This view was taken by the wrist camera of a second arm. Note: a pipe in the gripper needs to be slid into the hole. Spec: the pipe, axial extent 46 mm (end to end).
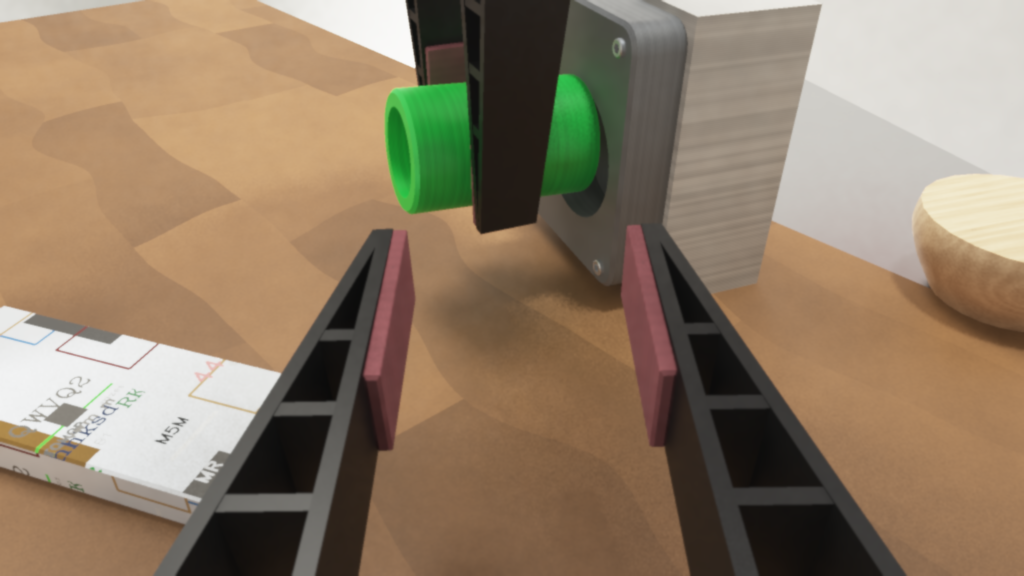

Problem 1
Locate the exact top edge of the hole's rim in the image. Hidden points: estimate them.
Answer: (567,81)

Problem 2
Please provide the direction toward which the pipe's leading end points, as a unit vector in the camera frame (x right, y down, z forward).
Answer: [0.93, -0.16, 0.33]

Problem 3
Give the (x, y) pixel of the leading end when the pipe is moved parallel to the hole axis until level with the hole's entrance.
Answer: (575,133)

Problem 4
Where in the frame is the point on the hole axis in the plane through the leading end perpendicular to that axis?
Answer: (573,150)

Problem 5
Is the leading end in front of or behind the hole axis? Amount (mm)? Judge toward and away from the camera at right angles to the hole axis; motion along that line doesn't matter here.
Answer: in front, 0.8 mm

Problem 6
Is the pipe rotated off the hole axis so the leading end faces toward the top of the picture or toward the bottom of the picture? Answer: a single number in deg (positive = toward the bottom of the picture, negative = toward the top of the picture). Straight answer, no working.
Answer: 2

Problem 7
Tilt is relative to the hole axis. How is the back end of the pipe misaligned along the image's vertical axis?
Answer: Tilted up

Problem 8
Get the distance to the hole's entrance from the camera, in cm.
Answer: 20.4 cm

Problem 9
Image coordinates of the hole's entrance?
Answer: (576,150)

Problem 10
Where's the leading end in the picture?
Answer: (572,133)

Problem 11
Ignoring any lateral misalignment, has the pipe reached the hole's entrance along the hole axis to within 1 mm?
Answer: yes

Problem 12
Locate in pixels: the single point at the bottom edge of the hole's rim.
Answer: (585,217)
